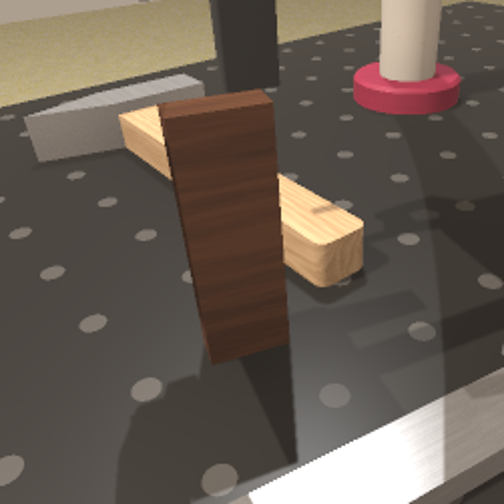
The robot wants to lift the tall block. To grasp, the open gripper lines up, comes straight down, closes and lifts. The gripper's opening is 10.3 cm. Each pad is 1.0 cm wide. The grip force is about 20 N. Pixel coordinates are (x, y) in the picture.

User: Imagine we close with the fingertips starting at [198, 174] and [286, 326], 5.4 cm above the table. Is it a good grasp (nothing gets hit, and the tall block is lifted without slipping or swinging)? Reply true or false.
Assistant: true
